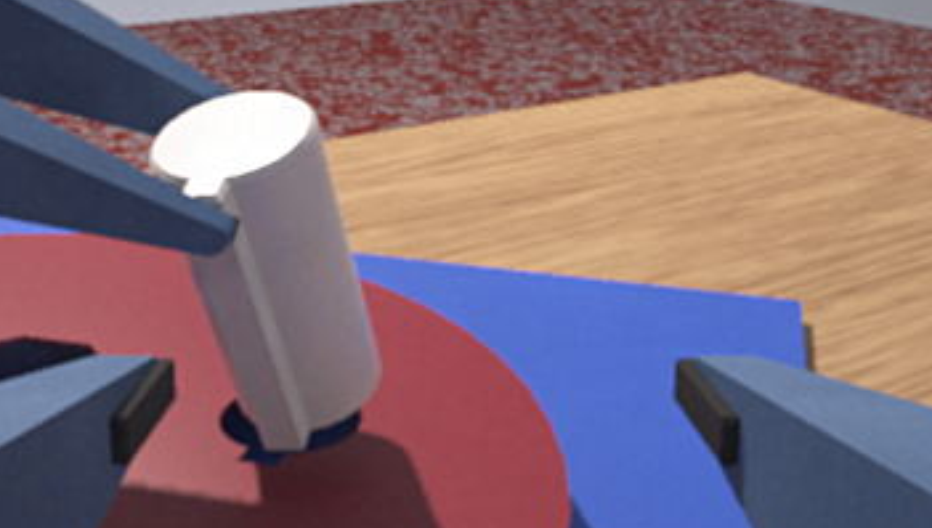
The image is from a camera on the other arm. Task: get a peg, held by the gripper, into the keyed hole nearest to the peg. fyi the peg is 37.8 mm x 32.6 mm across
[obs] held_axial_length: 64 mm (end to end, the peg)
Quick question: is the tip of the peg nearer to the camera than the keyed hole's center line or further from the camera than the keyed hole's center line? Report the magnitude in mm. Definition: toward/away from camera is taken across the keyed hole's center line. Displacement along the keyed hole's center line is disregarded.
nearer, 6.8 mm

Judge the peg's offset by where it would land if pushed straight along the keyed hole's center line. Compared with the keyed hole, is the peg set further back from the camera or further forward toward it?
Further forward

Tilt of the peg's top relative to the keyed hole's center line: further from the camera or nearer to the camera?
nearer

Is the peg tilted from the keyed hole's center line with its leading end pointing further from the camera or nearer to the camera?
further

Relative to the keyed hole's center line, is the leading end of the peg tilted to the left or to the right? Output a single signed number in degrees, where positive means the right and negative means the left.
+12

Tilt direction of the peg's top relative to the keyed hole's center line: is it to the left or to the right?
left

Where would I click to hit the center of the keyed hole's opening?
[290, 417]

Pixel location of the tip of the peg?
[310, 384]

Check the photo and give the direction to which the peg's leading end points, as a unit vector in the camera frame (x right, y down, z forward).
[0.17, 0.73, 0.66]

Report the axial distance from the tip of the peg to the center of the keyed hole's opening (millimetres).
12.0 mm

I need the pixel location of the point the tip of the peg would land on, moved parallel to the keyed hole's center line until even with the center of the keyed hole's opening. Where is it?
[311, 430]

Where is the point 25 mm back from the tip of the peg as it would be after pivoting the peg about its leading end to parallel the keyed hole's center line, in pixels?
[307, 280]
